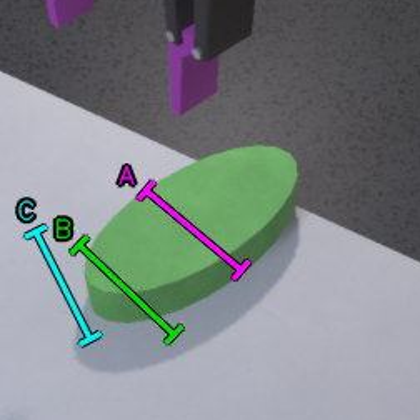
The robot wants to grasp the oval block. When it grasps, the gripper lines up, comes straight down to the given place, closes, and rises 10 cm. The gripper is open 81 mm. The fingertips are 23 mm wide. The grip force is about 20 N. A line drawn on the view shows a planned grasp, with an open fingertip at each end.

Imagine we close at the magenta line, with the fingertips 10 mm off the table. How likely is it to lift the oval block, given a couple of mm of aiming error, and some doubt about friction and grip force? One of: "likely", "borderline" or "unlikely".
likely
